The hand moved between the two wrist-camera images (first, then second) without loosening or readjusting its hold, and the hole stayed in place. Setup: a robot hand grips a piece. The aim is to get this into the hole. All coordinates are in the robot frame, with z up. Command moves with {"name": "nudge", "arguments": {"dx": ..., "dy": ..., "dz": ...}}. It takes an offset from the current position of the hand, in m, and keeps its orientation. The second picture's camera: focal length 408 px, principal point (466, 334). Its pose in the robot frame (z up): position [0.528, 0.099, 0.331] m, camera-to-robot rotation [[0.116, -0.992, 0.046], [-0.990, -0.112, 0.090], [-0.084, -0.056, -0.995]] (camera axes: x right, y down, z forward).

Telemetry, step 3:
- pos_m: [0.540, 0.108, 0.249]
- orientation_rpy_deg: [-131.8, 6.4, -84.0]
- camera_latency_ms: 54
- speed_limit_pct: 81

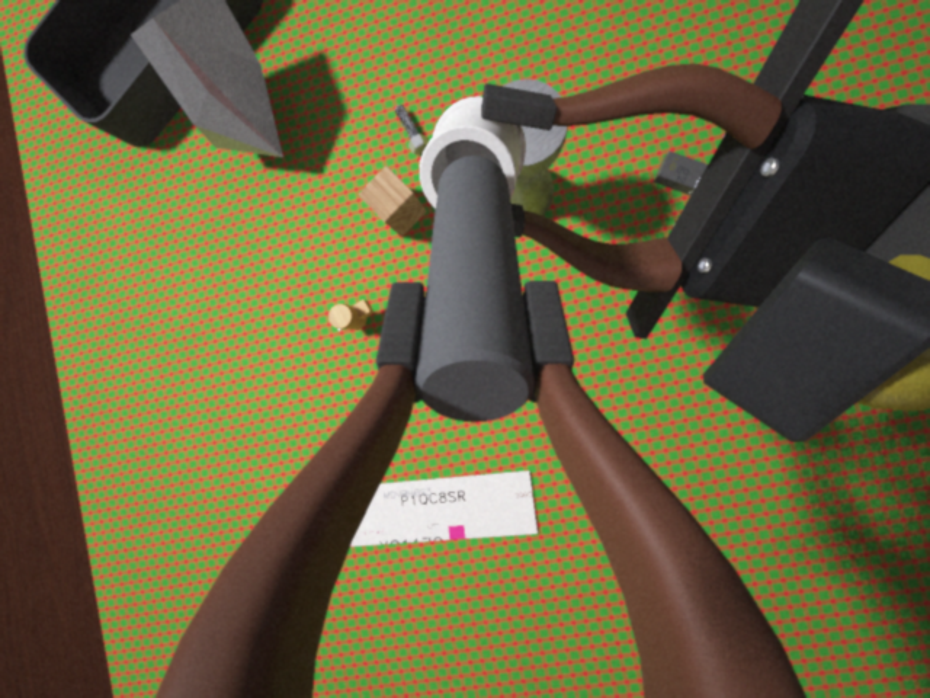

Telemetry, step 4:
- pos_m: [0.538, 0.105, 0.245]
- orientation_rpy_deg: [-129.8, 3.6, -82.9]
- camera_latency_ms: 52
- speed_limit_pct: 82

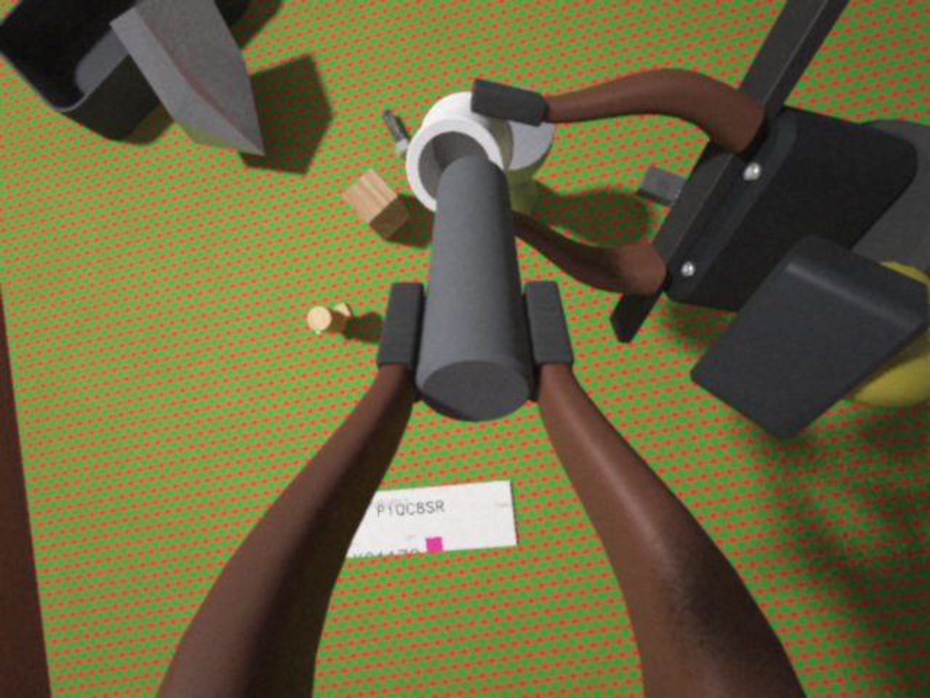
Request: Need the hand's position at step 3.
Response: [0.540, 0.108, 0.249]
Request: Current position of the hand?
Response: [0.538, 0.105, 0.245]
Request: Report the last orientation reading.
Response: [-129.8, 3.6, -82.9]
